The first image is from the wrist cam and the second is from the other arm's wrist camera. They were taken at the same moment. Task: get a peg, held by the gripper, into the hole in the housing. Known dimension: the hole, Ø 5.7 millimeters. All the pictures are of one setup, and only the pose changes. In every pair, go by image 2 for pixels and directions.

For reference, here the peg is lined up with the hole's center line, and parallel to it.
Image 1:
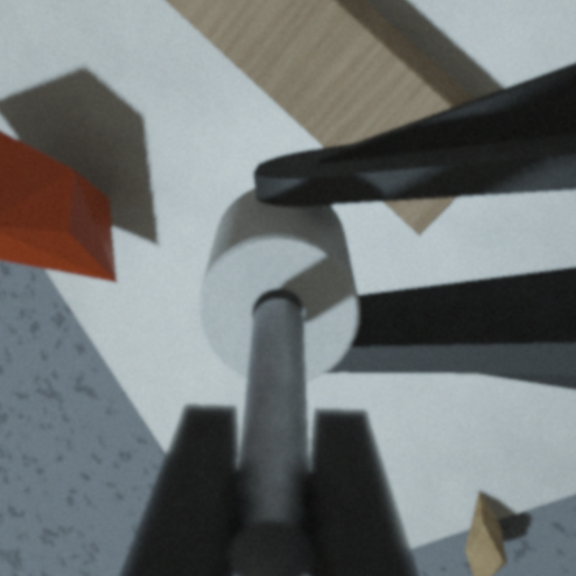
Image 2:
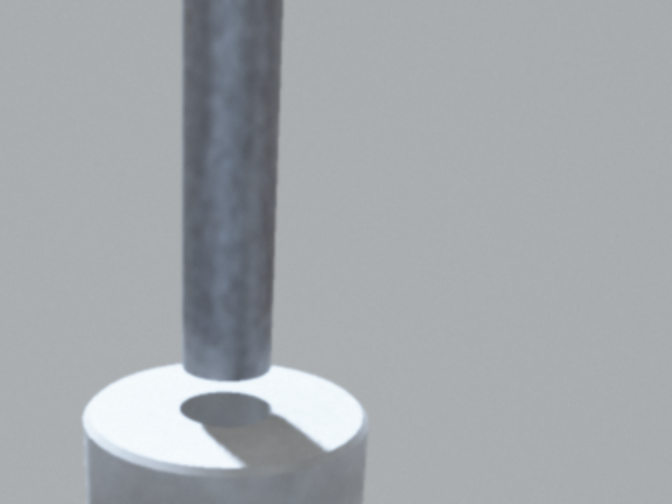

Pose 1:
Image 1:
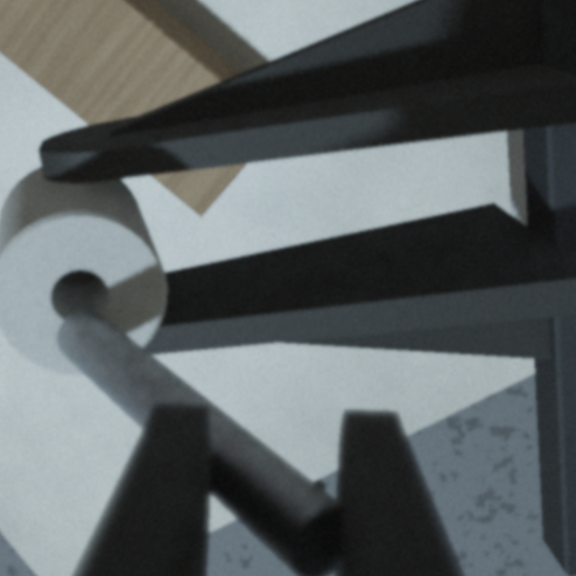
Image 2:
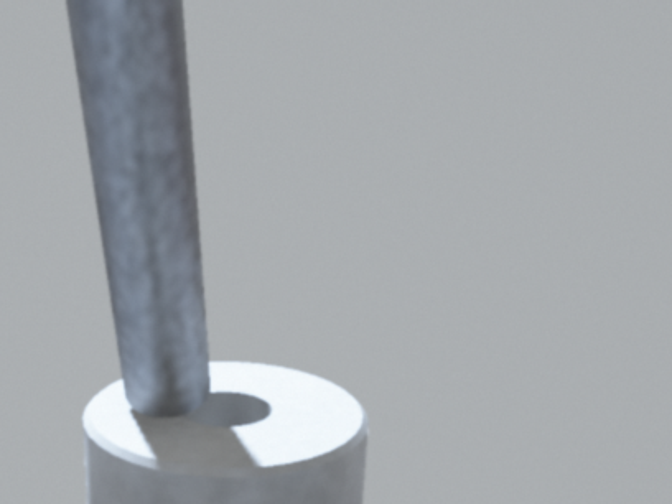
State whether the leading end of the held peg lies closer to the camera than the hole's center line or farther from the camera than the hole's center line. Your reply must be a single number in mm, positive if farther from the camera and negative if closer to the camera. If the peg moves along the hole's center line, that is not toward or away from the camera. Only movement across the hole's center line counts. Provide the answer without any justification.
1
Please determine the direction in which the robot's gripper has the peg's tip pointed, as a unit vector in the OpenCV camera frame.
[0.06, 0.75, 0.66]
